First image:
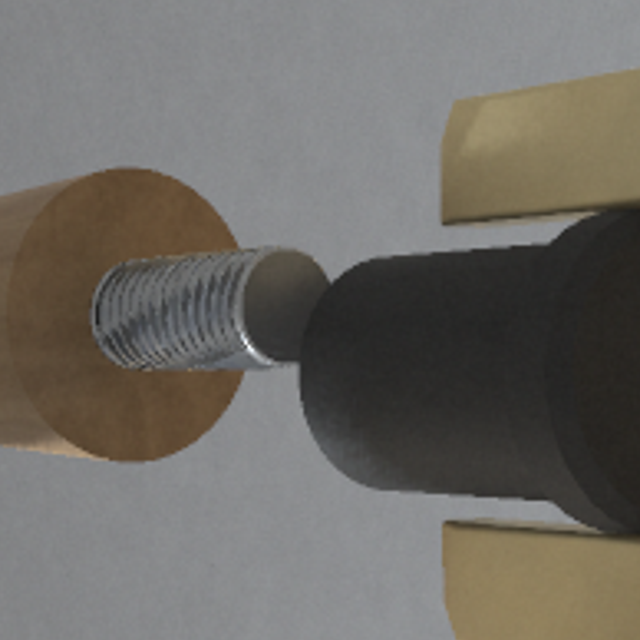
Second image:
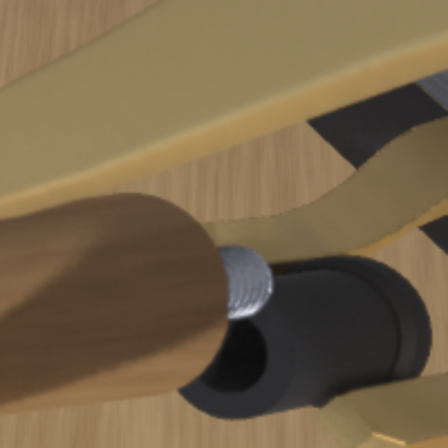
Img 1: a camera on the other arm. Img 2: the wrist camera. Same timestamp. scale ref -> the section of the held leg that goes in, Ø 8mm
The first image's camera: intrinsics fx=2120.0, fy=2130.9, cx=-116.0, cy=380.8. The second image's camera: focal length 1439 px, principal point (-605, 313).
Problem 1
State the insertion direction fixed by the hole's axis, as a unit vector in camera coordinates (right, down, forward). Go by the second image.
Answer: [0.88, -0.09, 0.46]
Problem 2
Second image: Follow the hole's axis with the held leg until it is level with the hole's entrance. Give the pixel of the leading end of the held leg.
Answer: (245, 279)
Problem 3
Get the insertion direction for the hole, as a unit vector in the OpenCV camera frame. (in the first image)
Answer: [0.45, 0.00, -0.90]
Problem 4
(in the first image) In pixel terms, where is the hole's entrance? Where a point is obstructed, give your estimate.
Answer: (392, 373)
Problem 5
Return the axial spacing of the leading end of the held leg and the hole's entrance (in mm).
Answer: 1.4
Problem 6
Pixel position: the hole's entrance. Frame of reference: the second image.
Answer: (226, 352)
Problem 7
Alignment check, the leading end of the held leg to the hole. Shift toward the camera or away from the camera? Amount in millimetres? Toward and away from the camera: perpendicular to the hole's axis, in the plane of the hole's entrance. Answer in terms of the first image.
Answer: 7.1 mm away
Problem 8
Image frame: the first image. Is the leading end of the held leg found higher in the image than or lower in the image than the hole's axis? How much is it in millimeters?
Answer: 4.5 mm higher
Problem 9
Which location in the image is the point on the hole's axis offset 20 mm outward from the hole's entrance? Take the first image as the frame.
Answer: (211, 375)
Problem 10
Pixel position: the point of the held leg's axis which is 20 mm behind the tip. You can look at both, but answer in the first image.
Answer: (117, 316)
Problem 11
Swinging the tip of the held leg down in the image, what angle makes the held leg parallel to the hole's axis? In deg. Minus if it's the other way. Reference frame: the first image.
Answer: 0
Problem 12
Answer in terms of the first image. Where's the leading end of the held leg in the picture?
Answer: (288, 306)
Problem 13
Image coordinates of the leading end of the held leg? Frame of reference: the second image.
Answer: (237, 280)
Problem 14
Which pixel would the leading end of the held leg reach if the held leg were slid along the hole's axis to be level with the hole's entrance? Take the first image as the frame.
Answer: (302, 306)
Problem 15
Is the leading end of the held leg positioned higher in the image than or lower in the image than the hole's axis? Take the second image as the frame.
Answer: higher
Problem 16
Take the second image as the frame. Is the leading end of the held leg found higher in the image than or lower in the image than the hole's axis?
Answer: higher
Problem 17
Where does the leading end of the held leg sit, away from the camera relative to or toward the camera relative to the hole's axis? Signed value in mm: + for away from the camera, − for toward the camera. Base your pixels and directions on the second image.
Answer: -3.7
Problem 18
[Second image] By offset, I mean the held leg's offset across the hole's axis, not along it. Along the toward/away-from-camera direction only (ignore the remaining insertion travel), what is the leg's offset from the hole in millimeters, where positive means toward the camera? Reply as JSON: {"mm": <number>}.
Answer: {"mm": 3.7}
